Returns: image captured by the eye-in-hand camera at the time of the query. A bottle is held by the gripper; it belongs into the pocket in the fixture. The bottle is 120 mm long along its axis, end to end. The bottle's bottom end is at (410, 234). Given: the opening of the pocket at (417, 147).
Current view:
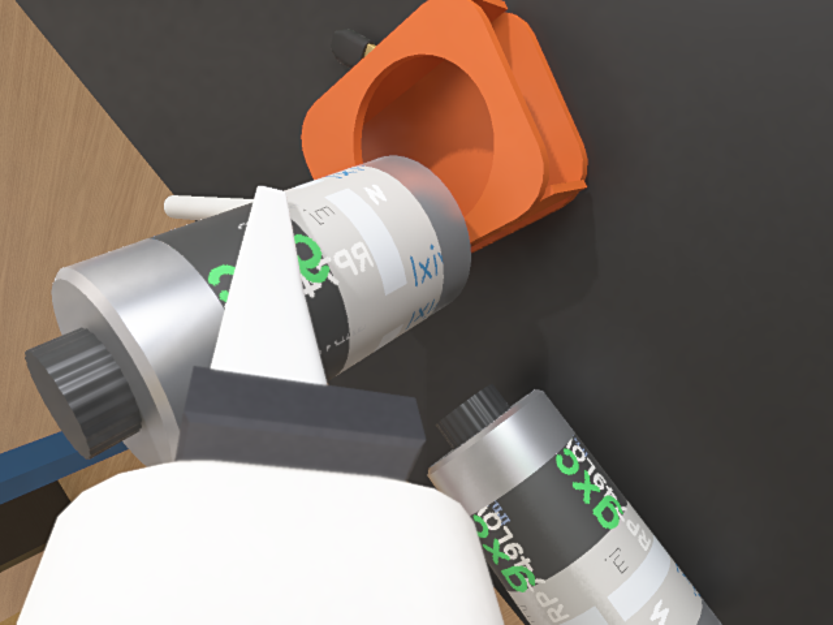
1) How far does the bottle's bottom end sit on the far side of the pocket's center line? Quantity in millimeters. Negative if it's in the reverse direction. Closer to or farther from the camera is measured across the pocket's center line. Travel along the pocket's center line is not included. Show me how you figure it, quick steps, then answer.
Leading end at (410, 234), pocket at (417, 147)
Gap along the axis ≈ 8.6 mm
Pushed straight in, it lands at (424, 231)
Its miss has a component of 3.2 px away from the camera
Scale that way ≈ 2.26 px/mm
Offset = 3.2 / 2.26 = 1.4 mm
Answer: 1.4
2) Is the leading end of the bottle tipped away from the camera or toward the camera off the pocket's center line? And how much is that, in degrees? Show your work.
Leading end at (410, 234)
50 mm back along its center line: (300, 287)
If it were straight, that would be at (308, 256)
The difference has a component of 16.7 px away from the camera
At about 2.34 px/mm, that's 16.7 / 2.34 = 7.1 mm
Its tail end leans asin(7.1 / 50) = 8° that way, so its leading end points toward the camera
Answer: toward, 8°
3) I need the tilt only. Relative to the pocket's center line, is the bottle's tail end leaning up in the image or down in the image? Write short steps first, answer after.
Leading end at (410, 234)
50 mm back along its center line: (300, 287)
If it were straight, that would be at (308, 256)
The difference has a component of 32.3 px down in the image
At about 3.38 px/mm, that's 32.3 / 3.38 = 9.6 mm
Its tail end leans asin(9.6 / 50) = 11° that way, so its leading end points up in the image
Answer: down
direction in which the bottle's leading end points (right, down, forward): [0.66, -0.41, 0.63]
